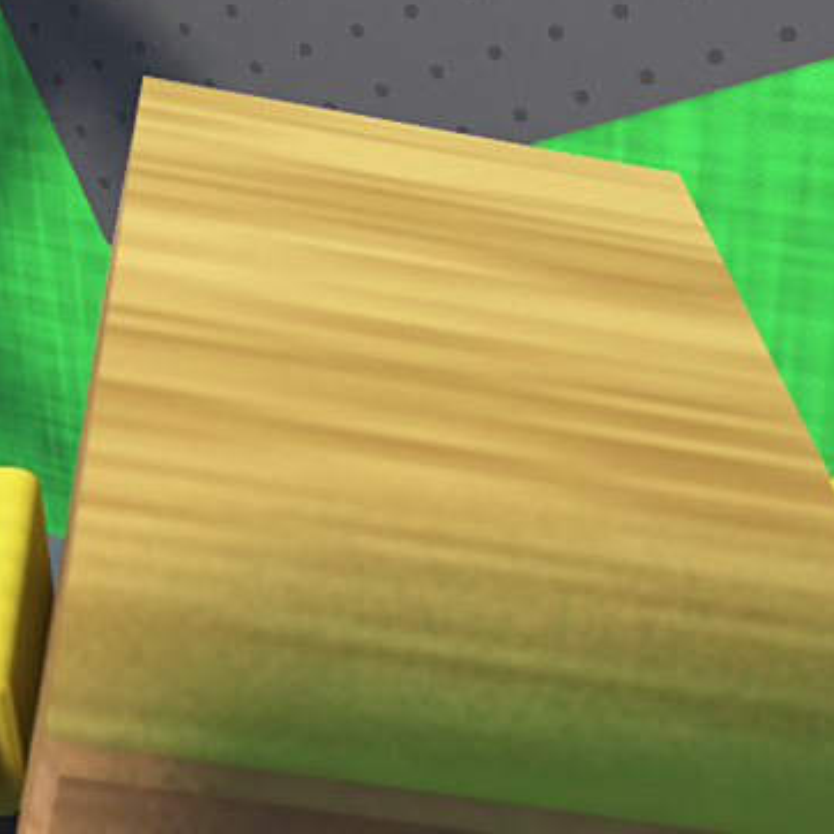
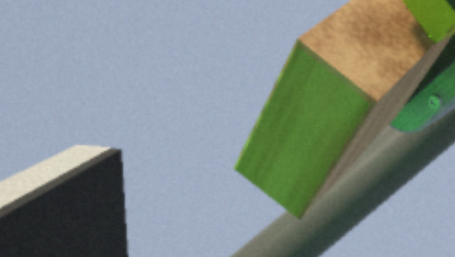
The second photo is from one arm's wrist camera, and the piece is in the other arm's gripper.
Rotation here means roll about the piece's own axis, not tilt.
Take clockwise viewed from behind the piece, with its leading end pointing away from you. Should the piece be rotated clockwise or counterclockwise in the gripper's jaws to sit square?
Counterclockwise
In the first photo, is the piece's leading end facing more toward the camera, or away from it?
Away
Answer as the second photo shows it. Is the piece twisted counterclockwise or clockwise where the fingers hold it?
Counterclockwise
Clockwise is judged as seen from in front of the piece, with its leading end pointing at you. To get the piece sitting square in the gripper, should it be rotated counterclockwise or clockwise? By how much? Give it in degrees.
11° clockwise
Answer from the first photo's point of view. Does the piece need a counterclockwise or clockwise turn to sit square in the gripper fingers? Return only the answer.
Counterclockwise
